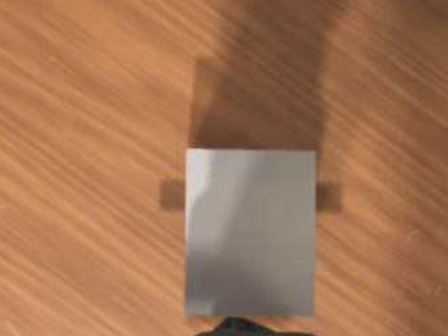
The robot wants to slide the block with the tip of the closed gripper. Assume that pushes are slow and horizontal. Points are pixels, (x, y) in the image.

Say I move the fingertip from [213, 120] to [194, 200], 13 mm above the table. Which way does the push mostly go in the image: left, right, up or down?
down

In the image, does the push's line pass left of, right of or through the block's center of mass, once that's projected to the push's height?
Left of it

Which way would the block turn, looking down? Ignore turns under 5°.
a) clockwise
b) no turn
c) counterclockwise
c
